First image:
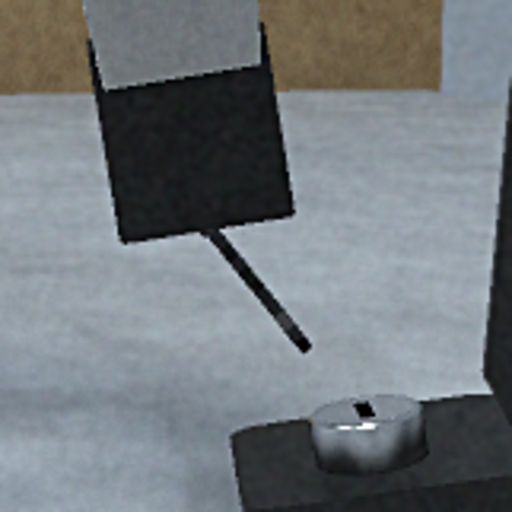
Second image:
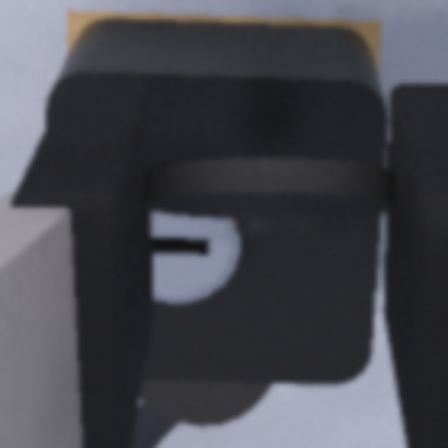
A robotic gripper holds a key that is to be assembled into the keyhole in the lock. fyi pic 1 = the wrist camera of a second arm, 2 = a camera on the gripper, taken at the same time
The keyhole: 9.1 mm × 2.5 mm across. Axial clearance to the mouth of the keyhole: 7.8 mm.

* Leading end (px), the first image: (307, 348)
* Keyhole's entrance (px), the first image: (364, 410)
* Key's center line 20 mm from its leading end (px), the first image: (229, 252)
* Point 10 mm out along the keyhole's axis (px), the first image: (354, 346)
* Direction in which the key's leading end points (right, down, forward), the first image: [0.63, 0.78, 0.03]
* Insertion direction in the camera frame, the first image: [0.17, 0.98, 0.06]
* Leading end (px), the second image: (271, 227)
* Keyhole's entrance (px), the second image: (173, 245)
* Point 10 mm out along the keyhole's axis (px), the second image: (168, 279)
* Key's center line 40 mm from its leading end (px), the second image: (268, 187)
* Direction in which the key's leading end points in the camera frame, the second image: [0.01, 0.19, 0.98]
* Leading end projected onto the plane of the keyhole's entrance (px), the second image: (271, 202)
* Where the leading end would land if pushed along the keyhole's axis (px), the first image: (314, 396)
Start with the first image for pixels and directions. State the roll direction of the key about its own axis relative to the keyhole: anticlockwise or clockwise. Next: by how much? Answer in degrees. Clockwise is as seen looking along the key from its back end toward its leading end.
Anticlockwise, 2.0°
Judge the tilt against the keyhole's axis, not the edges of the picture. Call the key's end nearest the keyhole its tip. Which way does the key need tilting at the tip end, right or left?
Left
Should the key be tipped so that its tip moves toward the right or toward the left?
Its tip should move toward the left.
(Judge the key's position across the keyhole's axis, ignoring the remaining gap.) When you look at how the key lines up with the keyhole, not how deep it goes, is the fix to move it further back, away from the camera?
No
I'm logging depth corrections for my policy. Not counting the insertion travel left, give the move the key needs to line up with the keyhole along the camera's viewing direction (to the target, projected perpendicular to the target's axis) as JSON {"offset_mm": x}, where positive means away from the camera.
{"offset_mm": -12.0}
